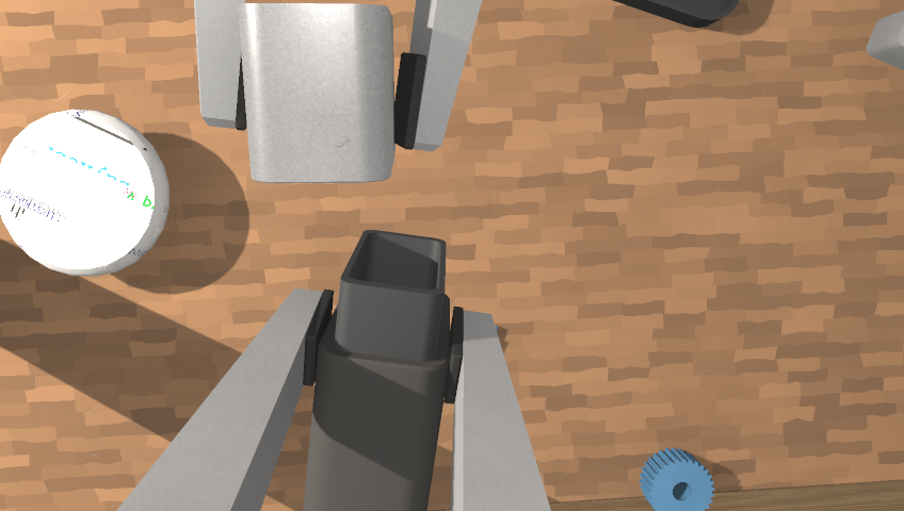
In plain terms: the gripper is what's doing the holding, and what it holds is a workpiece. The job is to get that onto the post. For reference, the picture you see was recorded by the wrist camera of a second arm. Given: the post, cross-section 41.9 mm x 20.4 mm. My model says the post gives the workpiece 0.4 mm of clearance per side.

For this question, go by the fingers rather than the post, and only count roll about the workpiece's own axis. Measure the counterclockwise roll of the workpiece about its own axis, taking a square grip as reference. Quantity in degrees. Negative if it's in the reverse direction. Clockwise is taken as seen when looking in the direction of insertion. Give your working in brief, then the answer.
Across its leading end, its midline runs from [270, 163] to [393, 163]
Square in the fingers, that would run from [270, 166] to [391, 160]
So it's rolled about 18° clockwise
Final answer: -18
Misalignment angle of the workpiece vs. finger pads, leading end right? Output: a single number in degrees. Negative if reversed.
9
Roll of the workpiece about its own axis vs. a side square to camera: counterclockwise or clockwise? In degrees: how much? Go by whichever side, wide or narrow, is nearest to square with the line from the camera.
Clockwise, 7°
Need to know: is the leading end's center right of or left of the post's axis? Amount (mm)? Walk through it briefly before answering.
Leading end at [332, 163], post at [399, 257]
Gap along the axis ≈ 18.2 mm
Pushed straight on, it lands at [324, 244]
Its miss has a component of 75.7 px left
Scale that way ≈ 4.57 px/mm
Offset = 75.7 / 4.57 = 16.6 mm
Final answer: Left, 16.6 mm
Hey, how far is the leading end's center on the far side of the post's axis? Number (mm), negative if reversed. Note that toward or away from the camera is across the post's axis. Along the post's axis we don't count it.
4.0
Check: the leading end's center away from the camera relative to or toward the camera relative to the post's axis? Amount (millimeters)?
Away, 4.0 mm
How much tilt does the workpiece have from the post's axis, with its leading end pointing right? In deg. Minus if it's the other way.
8
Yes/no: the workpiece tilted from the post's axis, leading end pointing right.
Yes
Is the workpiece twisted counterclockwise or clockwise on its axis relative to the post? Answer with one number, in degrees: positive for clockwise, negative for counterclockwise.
-3
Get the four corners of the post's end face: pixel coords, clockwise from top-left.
[364, 228], [446, 239], [444, 296], [338, 282]
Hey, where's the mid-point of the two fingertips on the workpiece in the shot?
[323, 136]
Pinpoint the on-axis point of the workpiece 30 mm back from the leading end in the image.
[325, 15]
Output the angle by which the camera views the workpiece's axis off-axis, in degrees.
81°
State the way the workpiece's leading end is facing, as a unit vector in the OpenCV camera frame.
[0.00, 0.96, 0.28]
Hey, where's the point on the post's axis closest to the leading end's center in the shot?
[409, 176]
